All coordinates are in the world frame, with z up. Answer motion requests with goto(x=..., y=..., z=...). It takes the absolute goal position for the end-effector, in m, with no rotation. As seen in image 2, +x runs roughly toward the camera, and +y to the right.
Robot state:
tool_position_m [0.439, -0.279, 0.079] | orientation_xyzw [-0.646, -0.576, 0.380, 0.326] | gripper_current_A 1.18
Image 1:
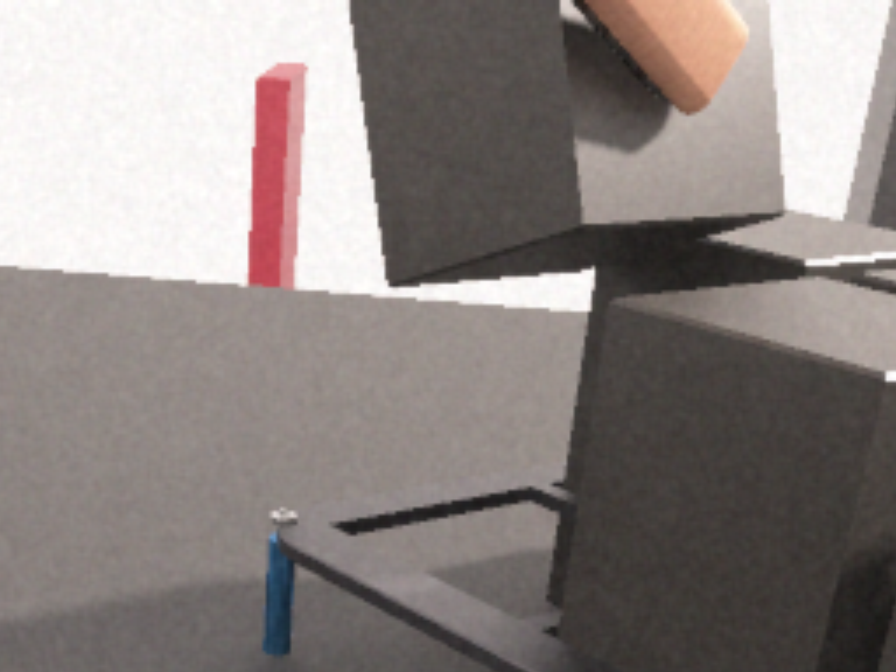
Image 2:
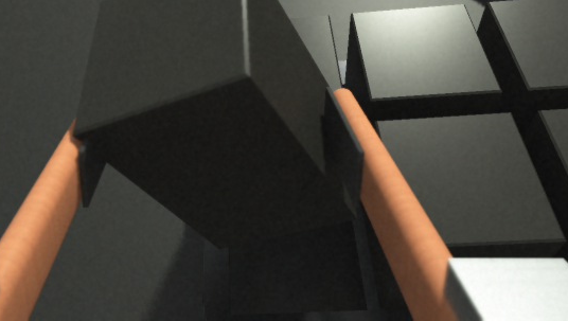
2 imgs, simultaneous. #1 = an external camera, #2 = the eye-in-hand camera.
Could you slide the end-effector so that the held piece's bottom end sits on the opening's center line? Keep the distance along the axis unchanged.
goto(x=0.445, y=-0.277, z=0.079)
